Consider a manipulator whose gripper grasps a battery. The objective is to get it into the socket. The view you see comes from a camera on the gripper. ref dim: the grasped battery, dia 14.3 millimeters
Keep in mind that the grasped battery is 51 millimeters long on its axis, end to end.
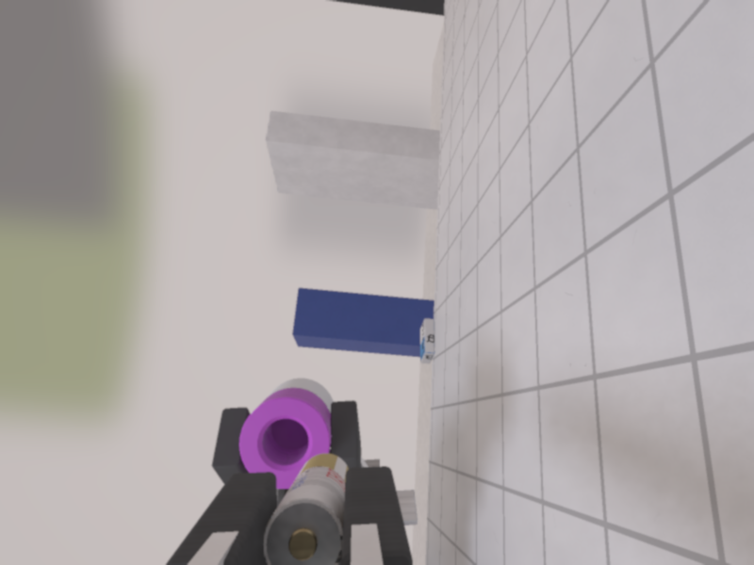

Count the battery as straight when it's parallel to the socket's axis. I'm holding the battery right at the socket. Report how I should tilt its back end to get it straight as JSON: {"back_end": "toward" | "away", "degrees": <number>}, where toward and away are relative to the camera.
{"back_end": "away", "degrees": 8}
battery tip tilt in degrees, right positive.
3
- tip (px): (325, 479)
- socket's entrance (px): (284, 443)
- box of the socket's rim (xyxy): [261, 419, 308, 466]
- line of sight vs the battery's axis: 12 degrees
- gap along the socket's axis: 27.6 mm
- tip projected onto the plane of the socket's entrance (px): (330, 449)
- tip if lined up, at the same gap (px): (270, 472)
